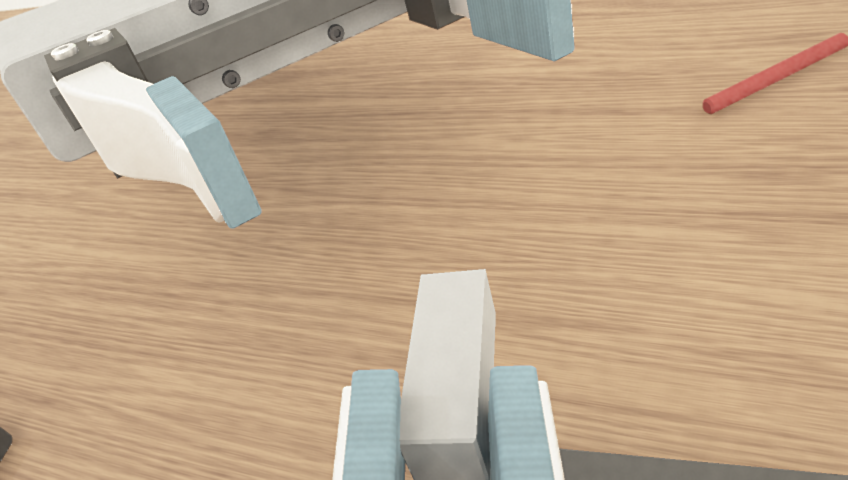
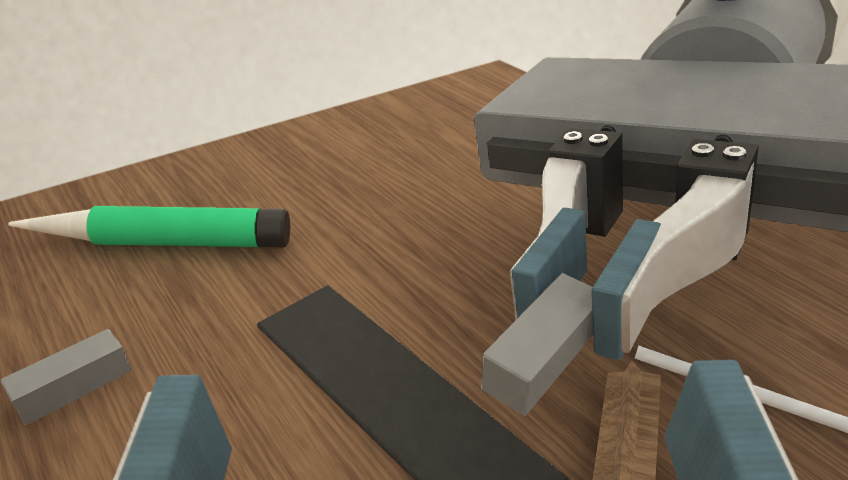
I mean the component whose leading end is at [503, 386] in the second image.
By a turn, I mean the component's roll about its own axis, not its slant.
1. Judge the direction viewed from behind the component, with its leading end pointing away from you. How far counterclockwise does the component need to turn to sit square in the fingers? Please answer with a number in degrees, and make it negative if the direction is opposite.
-10.9

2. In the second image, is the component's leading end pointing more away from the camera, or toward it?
toward

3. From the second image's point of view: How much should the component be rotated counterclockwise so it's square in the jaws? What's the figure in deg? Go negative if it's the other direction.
10.9

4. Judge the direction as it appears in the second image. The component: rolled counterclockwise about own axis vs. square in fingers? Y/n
no

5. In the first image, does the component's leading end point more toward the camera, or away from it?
away

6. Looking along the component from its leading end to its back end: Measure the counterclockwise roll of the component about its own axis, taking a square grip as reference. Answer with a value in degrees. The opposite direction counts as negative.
-10.9
